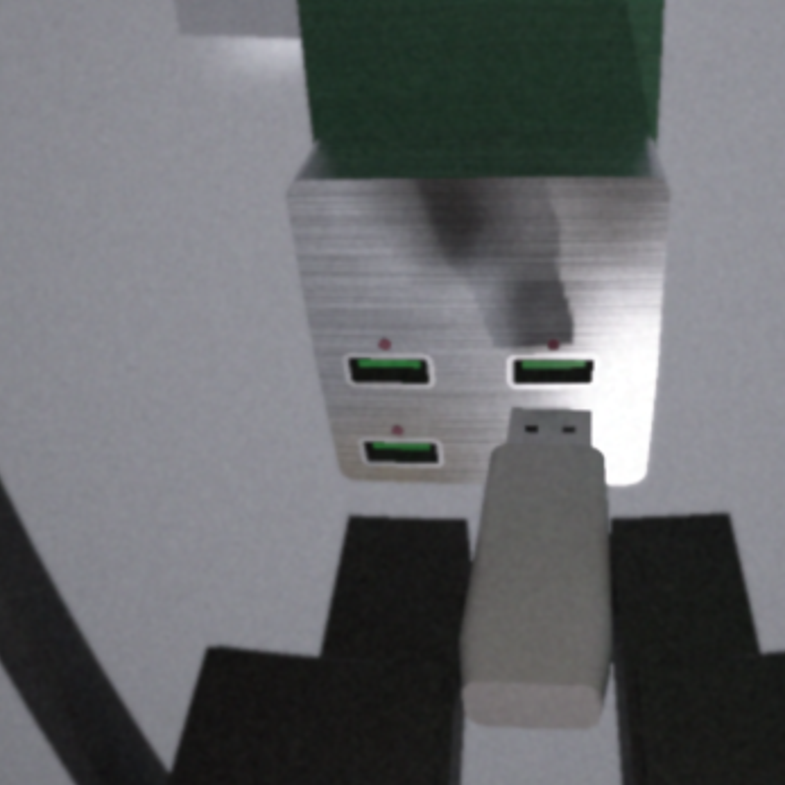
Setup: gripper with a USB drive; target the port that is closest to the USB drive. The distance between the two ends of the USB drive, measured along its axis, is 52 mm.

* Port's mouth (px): [553, 371]
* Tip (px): [551, 420]
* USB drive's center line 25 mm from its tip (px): [544, 532]
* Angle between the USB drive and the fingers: 9°
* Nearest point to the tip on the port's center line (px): [554, 407]
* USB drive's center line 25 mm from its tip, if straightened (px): [554, 552]
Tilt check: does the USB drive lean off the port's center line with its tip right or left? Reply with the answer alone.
Right
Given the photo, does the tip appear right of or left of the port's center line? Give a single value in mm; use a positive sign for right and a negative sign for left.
-0.5
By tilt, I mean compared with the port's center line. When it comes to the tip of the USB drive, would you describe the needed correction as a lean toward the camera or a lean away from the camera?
Toward
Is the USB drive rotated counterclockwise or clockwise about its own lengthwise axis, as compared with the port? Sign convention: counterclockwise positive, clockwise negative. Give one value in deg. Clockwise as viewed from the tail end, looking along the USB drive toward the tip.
0
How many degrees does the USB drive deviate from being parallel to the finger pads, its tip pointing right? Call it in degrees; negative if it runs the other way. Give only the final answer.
3
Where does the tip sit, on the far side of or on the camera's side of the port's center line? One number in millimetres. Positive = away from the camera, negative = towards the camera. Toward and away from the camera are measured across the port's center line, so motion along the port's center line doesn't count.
2.5
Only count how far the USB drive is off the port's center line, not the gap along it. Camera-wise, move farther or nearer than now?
Nearer
